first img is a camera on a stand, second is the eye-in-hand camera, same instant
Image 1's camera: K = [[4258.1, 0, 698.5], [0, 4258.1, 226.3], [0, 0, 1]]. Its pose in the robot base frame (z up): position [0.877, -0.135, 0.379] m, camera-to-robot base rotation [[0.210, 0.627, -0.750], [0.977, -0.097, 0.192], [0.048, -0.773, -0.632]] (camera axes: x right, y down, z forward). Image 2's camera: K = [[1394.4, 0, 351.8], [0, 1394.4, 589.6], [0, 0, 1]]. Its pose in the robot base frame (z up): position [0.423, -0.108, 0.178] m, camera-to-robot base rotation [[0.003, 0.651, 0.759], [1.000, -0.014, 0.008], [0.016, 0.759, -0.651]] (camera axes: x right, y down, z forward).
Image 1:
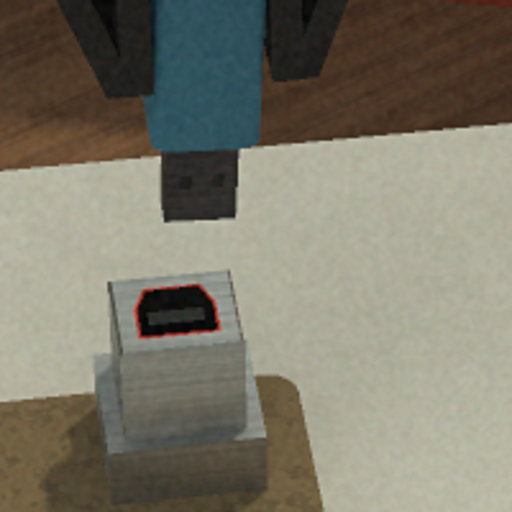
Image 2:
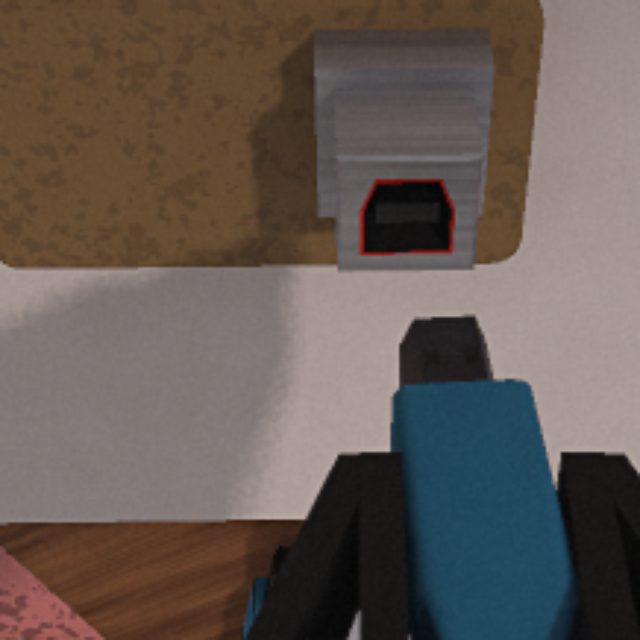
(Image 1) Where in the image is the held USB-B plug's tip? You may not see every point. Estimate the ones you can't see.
(196, 201)

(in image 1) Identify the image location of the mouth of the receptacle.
(175, 310)

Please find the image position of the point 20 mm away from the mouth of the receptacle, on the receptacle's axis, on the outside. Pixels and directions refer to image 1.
(170, 174)

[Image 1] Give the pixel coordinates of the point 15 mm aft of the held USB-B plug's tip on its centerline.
(200, 94)

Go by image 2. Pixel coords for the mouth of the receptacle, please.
(407, 217)

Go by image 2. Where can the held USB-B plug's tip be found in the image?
(442, 346)

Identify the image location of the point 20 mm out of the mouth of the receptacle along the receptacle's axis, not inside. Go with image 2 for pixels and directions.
(416, 346)

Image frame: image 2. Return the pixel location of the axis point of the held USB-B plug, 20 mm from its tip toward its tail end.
(469, 501)

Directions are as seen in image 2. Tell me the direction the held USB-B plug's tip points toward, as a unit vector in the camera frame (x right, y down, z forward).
[-0.07, -0.76, 0.65]

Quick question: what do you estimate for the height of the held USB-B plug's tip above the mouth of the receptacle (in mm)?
18

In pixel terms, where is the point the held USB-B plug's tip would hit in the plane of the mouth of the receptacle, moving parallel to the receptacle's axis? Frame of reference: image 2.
(432, 235)

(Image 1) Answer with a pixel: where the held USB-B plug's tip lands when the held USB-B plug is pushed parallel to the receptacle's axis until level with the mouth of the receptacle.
(200, 320)

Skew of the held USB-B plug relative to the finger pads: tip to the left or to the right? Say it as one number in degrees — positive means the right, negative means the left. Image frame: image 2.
-4

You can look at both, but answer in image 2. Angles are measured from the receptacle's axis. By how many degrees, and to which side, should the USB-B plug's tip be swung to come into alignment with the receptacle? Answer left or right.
3 degrees, right

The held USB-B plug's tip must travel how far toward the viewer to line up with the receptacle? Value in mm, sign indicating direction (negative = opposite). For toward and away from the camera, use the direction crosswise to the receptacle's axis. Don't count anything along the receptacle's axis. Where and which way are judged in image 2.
+2

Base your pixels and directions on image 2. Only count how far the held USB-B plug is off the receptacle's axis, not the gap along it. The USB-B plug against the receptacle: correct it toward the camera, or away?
toward the camera
